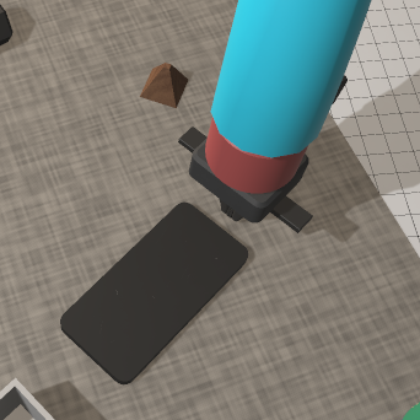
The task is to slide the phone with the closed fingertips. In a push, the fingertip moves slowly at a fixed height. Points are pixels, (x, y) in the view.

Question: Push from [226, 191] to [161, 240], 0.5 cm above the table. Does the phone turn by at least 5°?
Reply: Yes
